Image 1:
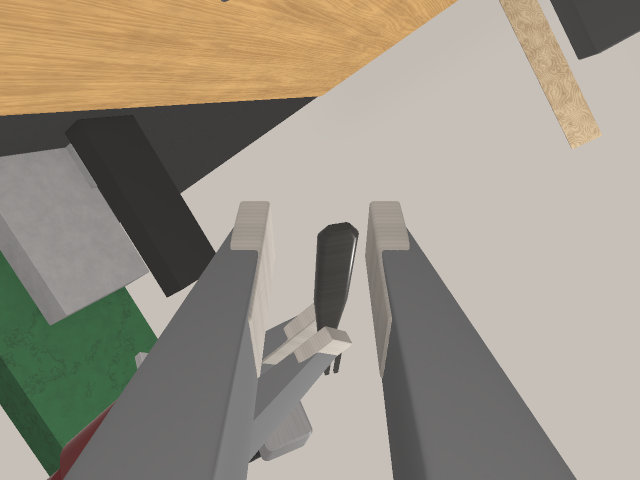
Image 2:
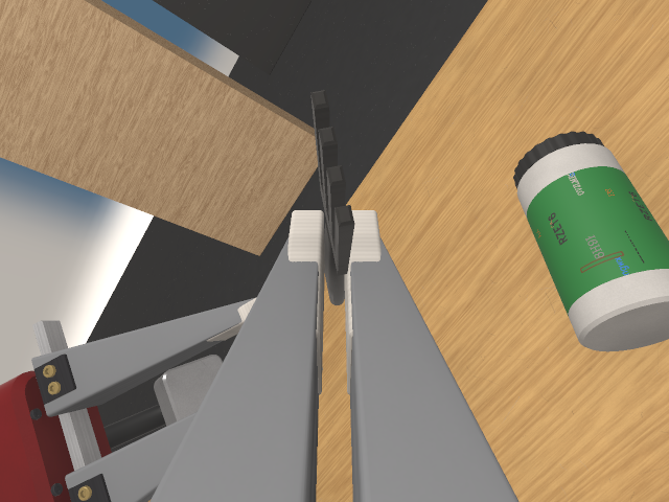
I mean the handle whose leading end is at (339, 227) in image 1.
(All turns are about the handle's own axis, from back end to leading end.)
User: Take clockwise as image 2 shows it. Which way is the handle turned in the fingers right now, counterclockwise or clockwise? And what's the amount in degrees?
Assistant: Counterclockwise, 11°
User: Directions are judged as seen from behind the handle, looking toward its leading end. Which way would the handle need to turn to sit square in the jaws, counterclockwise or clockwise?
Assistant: Clockwise
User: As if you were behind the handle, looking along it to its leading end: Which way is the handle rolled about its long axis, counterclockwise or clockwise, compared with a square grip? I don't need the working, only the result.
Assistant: Counterclockwise
